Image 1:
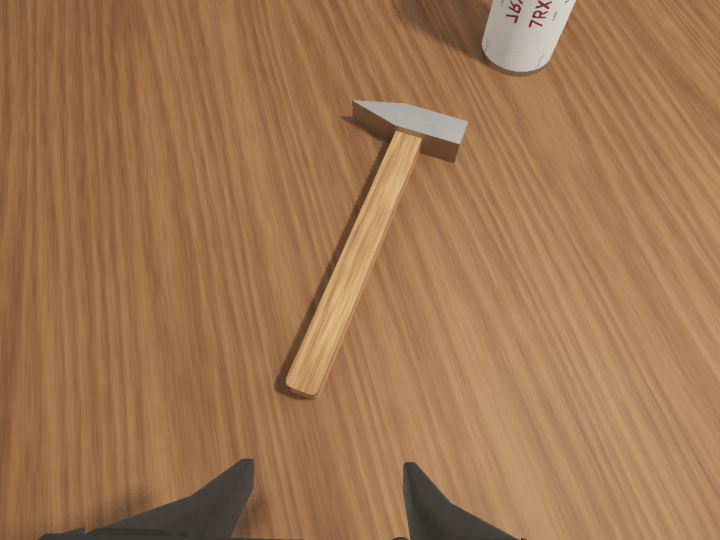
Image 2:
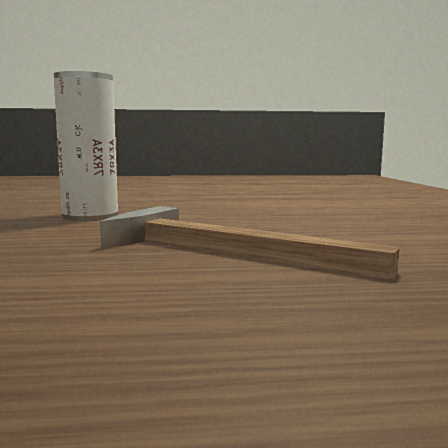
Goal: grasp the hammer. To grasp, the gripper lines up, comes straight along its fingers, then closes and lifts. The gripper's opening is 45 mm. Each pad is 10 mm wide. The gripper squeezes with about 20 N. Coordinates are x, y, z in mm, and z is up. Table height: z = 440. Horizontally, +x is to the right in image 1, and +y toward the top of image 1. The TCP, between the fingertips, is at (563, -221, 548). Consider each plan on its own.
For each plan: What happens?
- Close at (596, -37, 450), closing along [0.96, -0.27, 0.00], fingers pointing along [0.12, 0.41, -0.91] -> It's held firmly, and lifts cleanly.
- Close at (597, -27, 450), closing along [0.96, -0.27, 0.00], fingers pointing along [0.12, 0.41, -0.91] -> It's held firmly, and lifts cleanly.
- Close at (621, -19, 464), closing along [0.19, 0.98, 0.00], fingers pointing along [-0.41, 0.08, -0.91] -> The fingers miss it, and close on air.
